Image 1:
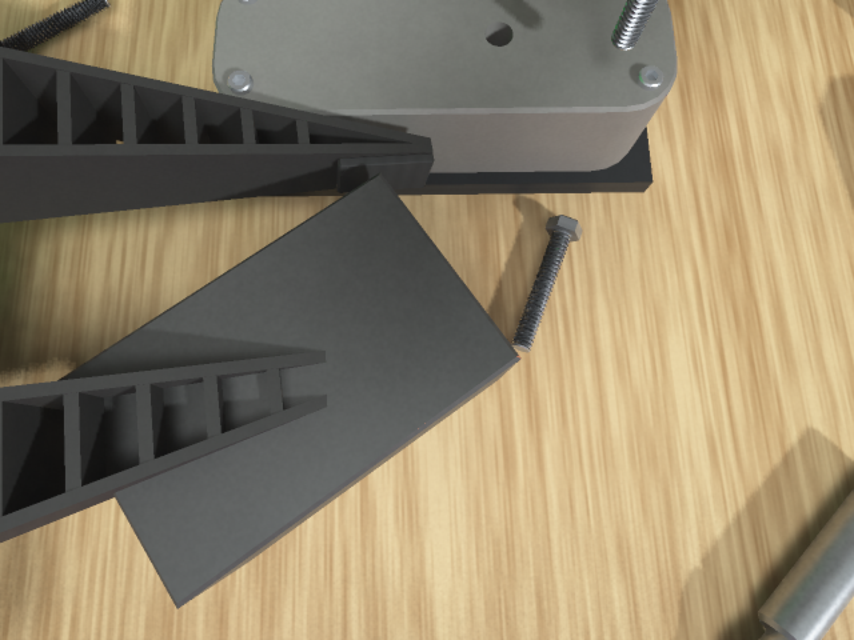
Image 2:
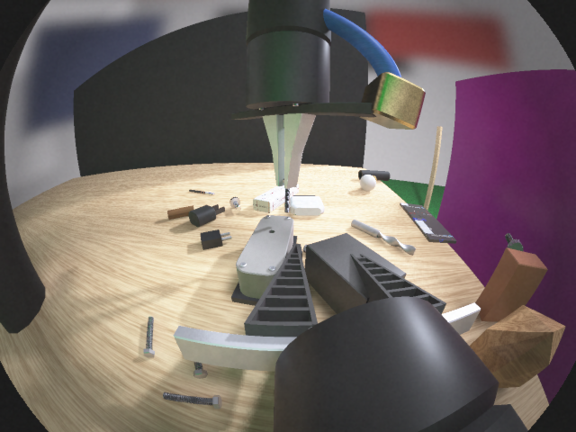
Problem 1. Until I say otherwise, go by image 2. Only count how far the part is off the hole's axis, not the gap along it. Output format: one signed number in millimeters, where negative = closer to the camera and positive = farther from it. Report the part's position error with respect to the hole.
15.2

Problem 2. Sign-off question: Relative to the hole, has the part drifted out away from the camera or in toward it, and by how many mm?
Out away from the camera, 15.2 mm

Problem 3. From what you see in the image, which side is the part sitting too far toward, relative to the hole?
The right

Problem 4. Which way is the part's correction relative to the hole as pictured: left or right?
Left
